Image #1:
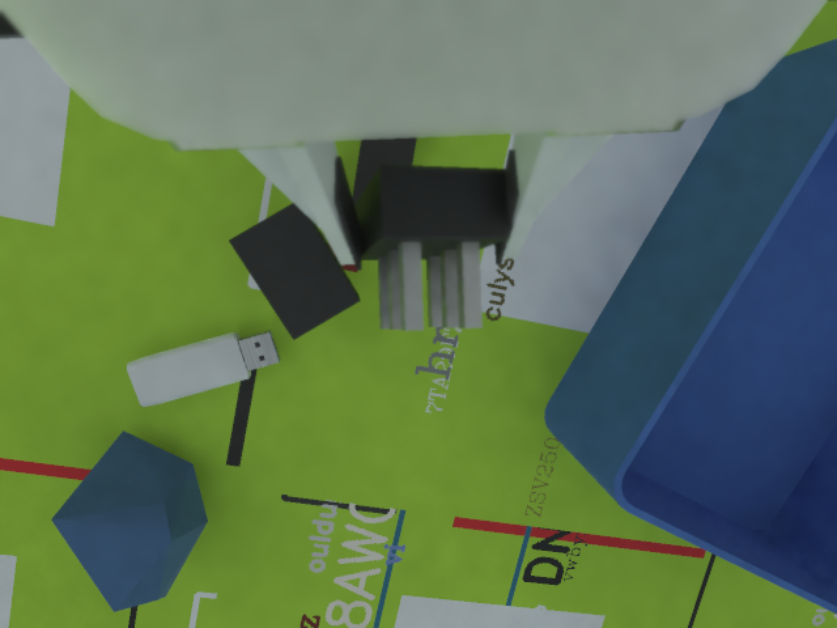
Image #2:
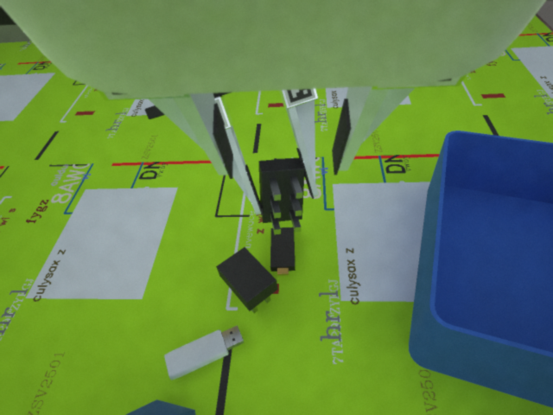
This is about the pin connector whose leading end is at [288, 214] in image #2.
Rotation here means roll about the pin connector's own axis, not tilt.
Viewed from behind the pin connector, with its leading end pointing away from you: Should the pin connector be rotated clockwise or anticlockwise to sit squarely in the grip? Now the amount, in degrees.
15° clockwise
